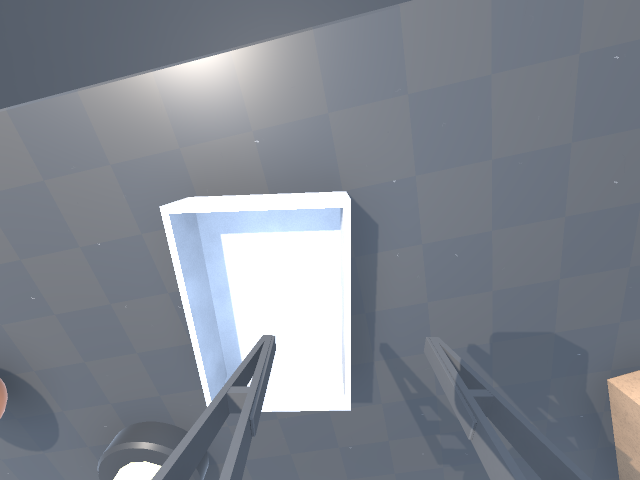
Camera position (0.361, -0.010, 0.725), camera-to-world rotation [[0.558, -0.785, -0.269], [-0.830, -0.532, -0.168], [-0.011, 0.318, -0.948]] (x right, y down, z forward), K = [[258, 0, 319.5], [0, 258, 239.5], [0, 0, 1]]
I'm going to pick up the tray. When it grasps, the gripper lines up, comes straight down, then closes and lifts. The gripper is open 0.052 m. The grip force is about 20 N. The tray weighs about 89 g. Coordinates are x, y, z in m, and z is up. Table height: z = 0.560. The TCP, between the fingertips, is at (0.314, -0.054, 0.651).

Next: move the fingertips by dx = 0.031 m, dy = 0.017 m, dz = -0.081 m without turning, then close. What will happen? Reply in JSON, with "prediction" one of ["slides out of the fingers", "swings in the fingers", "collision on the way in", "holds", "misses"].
{"prediction": "collision on the way in"}

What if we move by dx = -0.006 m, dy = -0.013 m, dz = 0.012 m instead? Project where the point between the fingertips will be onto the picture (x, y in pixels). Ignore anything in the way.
(374, 401)

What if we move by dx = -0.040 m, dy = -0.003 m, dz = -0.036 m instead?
(303, 349)

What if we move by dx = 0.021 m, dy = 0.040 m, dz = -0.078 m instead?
(302, 194)

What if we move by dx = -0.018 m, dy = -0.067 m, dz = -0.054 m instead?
(413, 353)
